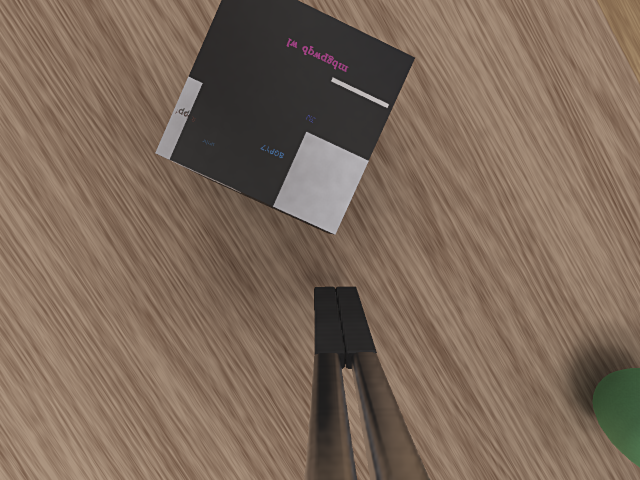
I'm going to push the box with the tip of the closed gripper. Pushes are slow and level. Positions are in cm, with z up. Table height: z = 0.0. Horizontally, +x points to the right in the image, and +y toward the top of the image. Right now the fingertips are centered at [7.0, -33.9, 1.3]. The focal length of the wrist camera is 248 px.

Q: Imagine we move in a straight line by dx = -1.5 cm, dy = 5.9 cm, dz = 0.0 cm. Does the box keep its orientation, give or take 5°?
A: No.
